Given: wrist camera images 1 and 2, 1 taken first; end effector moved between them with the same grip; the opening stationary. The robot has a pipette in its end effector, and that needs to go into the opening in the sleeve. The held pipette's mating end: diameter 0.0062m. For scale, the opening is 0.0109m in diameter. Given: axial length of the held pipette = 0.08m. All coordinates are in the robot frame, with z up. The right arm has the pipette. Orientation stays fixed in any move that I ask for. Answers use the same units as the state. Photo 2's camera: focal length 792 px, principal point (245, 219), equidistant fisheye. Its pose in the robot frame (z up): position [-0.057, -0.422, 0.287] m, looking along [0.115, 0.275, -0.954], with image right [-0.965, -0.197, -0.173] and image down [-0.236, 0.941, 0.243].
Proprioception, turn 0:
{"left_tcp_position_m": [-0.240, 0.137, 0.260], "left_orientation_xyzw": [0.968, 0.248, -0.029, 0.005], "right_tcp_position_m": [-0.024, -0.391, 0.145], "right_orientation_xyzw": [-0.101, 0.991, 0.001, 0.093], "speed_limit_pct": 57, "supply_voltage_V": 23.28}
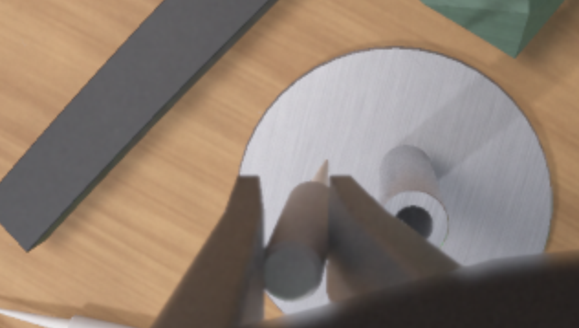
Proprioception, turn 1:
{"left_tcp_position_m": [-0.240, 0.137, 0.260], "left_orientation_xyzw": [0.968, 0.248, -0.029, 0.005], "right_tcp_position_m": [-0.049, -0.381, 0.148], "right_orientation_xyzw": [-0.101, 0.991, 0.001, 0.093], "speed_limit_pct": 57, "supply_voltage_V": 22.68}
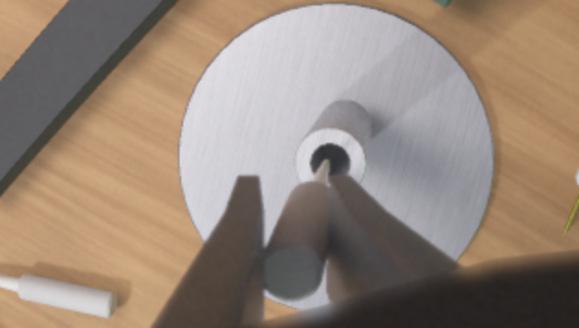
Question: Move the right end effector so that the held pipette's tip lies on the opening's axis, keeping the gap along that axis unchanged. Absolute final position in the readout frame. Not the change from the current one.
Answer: [-0.050, -0.380, 0.148]
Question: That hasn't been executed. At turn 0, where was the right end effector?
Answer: [-0.024, -0.391, 0.145]
